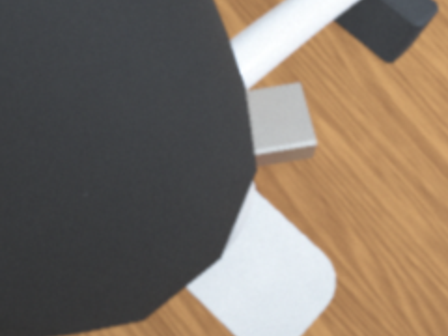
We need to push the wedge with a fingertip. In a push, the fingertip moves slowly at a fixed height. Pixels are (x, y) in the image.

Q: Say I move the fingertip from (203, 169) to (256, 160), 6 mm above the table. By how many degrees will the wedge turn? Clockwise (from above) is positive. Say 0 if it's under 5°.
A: -34
